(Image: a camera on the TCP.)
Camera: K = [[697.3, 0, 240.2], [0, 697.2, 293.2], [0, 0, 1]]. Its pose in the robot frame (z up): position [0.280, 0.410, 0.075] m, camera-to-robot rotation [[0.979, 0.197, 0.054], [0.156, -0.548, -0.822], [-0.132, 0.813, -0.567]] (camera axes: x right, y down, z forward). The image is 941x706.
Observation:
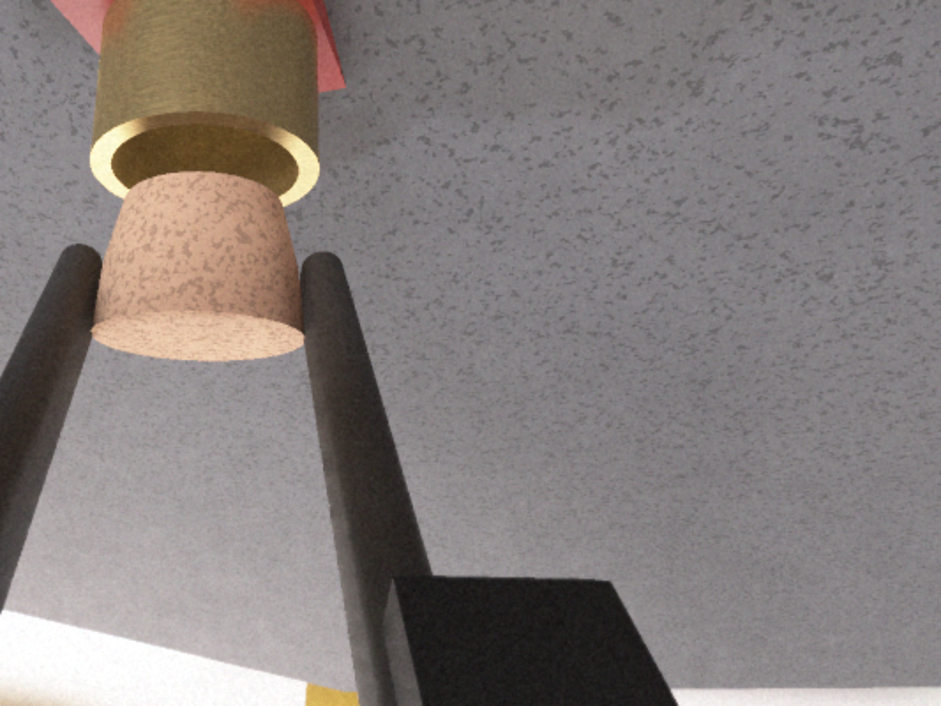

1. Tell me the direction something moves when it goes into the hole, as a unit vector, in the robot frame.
[-0.15, 0.29, -0.95]
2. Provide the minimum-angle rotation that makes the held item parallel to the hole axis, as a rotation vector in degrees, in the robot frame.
[0, 0, 0]
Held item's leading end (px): (204, 207)
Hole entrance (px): (205, 172)
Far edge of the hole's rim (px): (203, 210)
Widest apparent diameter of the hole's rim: 188 px
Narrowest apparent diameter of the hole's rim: 86 px
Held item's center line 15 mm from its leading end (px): (200, 292)
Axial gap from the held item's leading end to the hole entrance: 6.5 mm
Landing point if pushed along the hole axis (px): (205, 172)
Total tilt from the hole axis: 0°
